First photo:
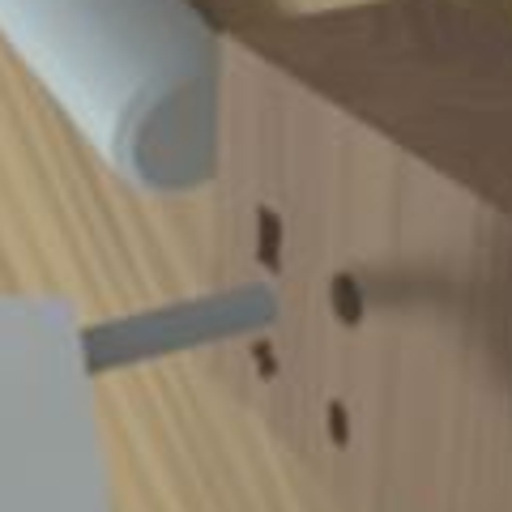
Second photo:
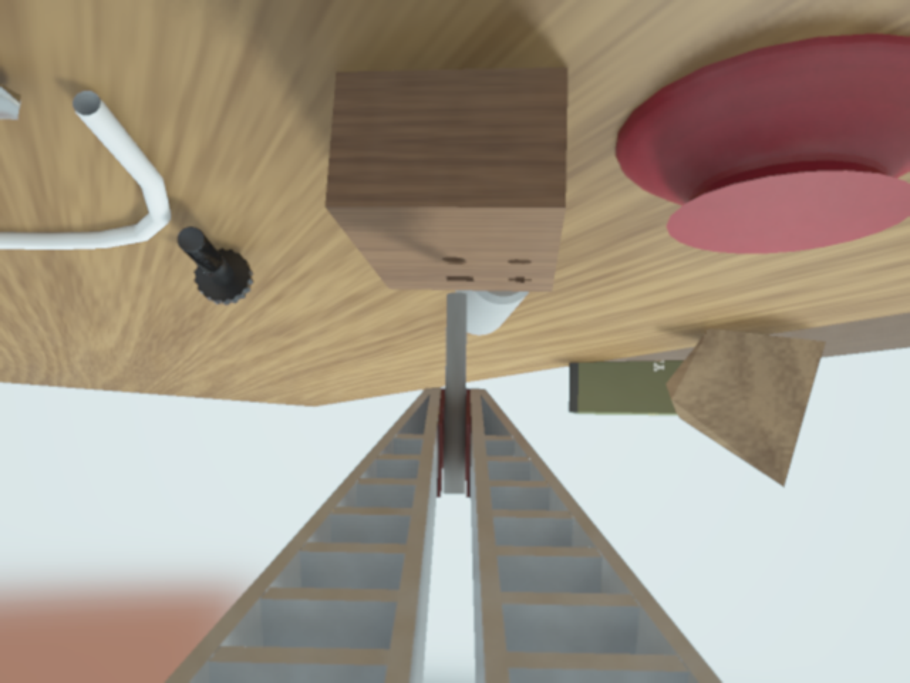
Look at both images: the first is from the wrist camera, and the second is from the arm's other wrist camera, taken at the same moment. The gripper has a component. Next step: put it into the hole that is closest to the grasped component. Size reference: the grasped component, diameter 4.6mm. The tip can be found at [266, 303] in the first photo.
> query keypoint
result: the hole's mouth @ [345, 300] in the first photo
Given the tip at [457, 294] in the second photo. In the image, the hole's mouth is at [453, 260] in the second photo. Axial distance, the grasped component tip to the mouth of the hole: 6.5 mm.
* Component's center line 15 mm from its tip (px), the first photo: [128, 340]
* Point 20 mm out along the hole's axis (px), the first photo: [163, 346]
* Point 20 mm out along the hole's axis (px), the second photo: [449, 352]
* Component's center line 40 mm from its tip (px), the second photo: [454, 479]
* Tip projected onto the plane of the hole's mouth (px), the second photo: [458, 266]
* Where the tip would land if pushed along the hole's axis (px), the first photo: [323, 289]
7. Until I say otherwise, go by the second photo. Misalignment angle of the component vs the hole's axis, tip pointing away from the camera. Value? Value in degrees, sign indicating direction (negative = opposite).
-1.1
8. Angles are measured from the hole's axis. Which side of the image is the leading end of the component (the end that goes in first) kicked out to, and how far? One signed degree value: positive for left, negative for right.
1.7°
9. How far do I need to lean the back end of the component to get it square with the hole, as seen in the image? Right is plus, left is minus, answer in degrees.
-1.7°
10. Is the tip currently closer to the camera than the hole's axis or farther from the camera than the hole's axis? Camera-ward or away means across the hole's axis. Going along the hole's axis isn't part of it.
Farther
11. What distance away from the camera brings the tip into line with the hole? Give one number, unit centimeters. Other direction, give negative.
-0.38
